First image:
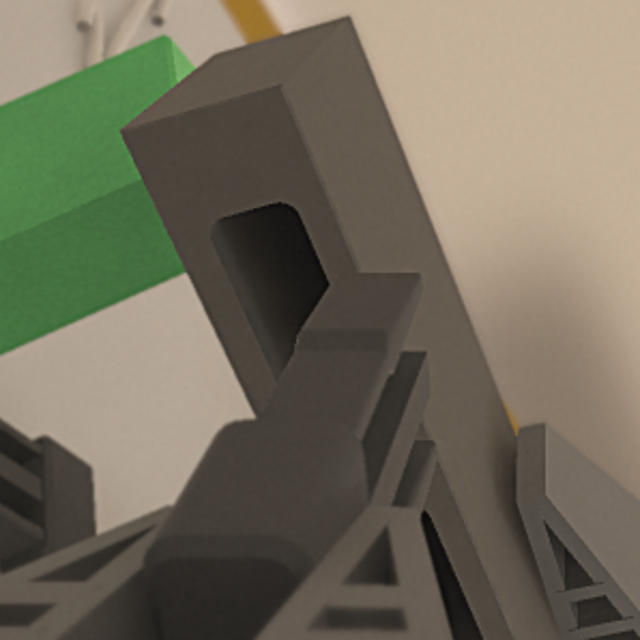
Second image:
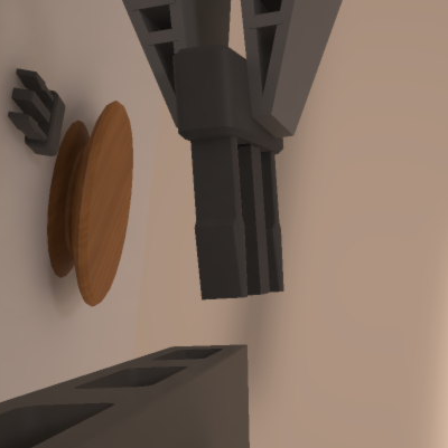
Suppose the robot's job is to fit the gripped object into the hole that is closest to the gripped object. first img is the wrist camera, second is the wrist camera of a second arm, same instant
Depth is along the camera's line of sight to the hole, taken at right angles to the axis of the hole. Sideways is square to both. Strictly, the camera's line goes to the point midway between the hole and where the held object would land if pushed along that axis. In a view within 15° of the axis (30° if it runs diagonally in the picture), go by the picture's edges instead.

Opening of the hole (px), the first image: x=295, y=317
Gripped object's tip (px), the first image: x=388, y=369
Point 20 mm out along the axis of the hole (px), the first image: x=236, y=417
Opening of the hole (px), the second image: x=190, y=353
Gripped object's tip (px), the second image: x=245, y=295
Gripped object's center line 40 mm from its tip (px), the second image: x=231, y=81
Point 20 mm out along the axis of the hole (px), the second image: x=188, y=249
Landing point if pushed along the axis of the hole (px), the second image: x=246, y=353
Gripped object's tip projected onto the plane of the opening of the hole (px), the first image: x=409, y=318

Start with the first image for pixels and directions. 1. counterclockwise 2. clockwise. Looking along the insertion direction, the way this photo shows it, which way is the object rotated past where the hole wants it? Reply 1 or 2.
2

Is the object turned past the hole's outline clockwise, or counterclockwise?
clockwise

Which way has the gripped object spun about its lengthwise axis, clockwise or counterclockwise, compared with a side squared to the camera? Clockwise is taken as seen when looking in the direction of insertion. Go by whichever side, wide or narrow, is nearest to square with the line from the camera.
Counterclockwise

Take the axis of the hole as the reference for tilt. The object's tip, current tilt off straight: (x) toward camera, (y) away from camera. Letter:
x

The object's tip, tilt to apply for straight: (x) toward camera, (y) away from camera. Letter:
y
